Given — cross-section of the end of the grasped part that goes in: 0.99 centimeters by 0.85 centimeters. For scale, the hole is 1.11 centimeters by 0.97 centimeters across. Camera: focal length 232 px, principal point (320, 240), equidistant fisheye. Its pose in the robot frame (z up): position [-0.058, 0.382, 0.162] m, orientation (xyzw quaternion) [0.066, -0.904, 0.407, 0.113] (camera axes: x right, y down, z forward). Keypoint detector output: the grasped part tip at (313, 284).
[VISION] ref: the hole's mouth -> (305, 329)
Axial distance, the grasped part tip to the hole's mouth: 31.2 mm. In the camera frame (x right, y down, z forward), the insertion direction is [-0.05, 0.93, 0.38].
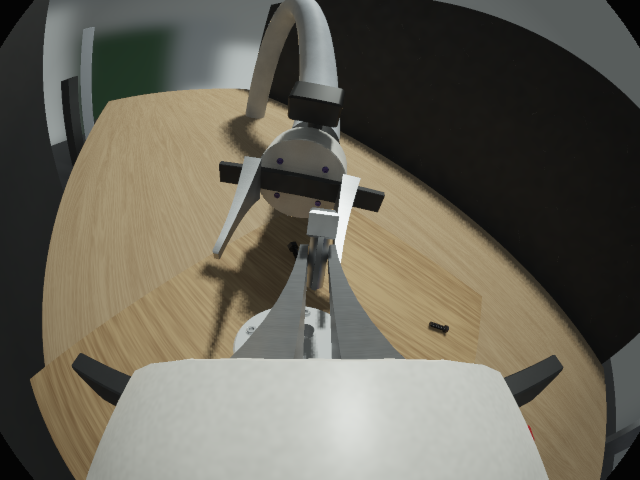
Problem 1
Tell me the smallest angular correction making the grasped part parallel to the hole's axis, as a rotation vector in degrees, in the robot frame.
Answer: [-8, 4, 3]
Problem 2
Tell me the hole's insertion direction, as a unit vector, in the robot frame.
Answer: [-0.20, 0.33, -0.92]
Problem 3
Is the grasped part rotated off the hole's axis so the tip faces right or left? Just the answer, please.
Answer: left
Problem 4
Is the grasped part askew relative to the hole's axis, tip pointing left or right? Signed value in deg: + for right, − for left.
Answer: -5
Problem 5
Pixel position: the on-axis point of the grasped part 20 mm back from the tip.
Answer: (319, 242)
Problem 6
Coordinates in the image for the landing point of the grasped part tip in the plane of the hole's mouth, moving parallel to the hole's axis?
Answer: (311, 333)
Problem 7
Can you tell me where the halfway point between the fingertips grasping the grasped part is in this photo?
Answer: (317, 248)
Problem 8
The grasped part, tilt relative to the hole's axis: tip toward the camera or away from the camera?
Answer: toward
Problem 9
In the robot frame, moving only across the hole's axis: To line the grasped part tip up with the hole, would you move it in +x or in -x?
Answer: +x
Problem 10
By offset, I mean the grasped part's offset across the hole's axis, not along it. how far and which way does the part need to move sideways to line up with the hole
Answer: 3.4 mm left
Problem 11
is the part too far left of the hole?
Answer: no
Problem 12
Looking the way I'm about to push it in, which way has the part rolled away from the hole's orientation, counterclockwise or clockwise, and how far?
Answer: Clockwise, 33°.
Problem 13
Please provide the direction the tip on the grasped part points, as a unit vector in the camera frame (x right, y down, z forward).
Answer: [-0.13, 0.96, 0.24]
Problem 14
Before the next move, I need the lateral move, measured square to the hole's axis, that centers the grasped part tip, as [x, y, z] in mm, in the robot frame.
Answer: [3.2, -2.1, -1.5]
